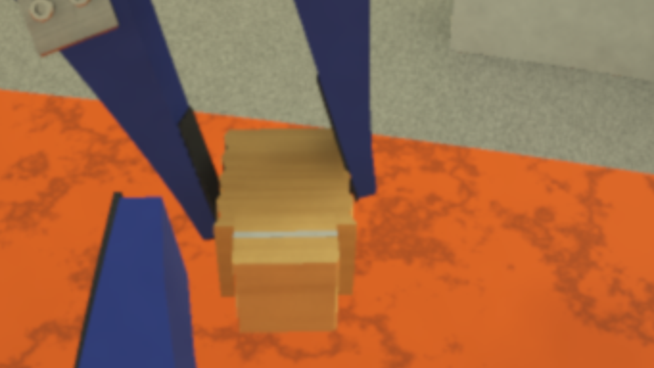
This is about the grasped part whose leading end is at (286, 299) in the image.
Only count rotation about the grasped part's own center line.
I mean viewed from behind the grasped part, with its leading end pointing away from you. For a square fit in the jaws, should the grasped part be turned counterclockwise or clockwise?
Clockwise
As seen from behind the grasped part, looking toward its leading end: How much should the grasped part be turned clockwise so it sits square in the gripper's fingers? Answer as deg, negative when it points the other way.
18
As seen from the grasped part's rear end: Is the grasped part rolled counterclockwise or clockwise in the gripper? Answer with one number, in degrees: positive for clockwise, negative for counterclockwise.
-18
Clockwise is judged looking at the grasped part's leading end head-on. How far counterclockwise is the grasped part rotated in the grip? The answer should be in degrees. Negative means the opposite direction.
-18
